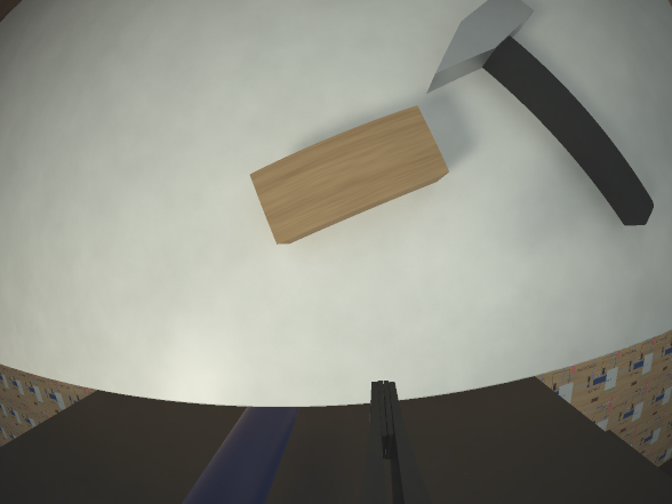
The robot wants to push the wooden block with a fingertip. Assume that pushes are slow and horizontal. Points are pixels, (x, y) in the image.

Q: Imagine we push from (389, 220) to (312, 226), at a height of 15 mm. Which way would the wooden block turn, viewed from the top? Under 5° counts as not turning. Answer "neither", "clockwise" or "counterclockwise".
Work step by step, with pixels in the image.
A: In the image, it goes mostly left.
The center of mass is at (349, 176).
The push's line passes below the center of mass.
Pushing left, below the center of mass, turns it clockwise.
Answer: clockwise
